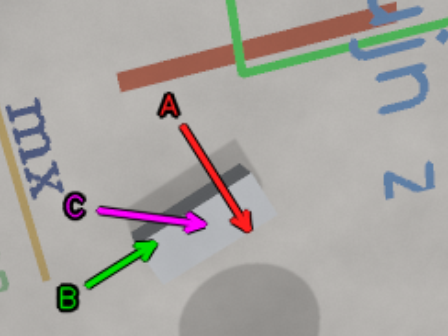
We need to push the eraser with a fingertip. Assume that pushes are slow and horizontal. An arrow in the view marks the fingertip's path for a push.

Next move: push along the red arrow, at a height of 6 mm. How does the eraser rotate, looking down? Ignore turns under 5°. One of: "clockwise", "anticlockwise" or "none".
clockwise
